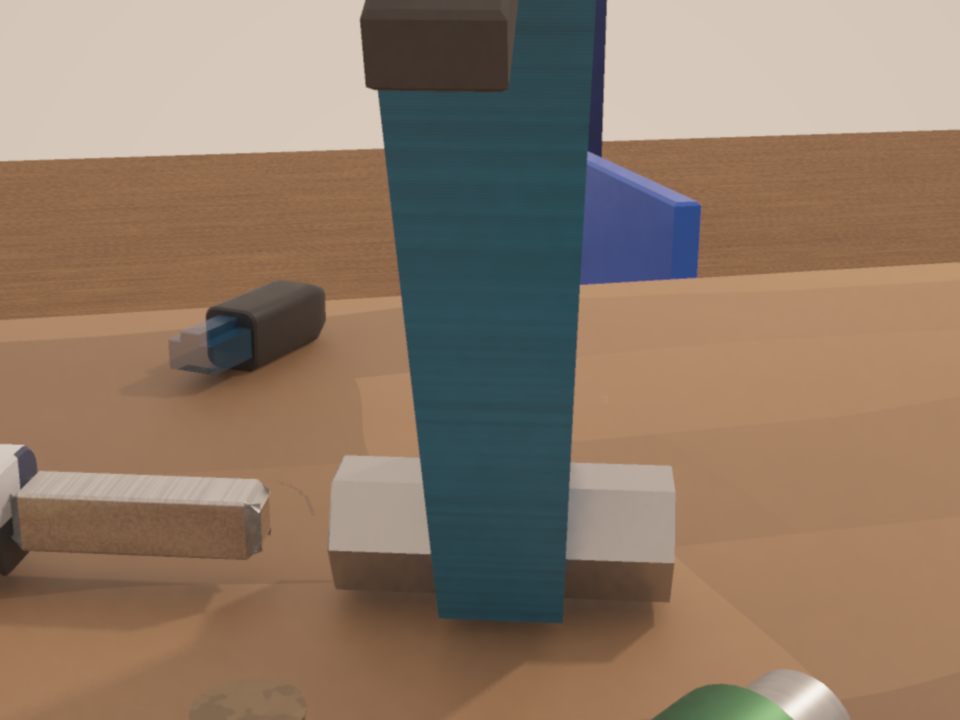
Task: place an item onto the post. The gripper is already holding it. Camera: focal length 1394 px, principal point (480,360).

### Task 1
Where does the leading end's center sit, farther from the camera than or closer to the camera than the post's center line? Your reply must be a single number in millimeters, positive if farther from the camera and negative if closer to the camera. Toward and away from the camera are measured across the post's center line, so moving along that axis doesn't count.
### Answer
0
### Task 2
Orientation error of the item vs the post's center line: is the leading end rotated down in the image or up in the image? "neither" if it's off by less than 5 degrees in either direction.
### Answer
neither
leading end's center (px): (338,521)
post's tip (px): (265,519)
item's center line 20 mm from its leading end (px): (472,526)
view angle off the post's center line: 77 degrees
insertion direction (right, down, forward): [-1.00, -0.03, 0.07]
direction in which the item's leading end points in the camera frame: [-1.00, -0.03, 0.07]
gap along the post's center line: 11 mm
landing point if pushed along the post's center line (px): (265,518)
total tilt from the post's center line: 0 degrees
